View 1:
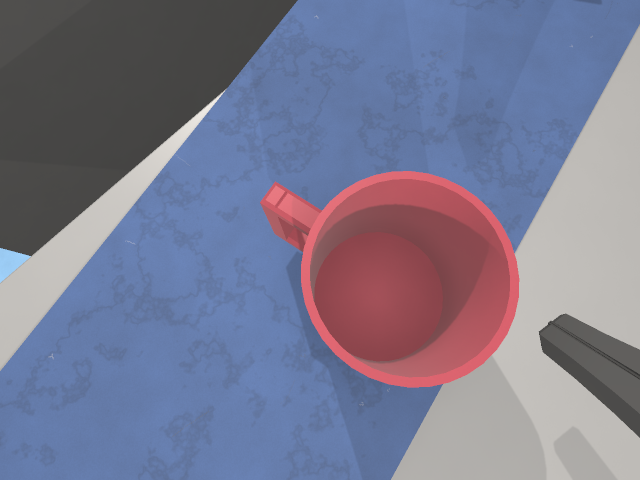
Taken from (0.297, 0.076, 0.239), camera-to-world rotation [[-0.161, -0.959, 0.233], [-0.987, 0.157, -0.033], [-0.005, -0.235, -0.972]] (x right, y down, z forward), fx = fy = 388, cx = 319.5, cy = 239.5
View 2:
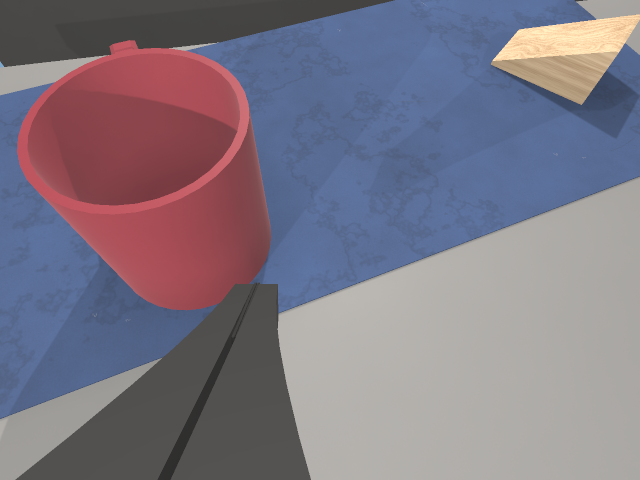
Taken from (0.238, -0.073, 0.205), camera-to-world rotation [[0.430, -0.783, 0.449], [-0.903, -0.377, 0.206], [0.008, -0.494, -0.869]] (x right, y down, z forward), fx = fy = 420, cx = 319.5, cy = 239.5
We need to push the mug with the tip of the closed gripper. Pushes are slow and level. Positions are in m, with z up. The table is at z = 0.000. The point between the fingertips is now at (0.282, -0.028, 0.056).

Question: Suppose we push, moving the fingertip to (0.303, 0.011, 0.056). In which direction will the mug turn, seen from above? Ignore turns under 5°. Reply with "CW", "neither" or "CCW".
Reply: neither
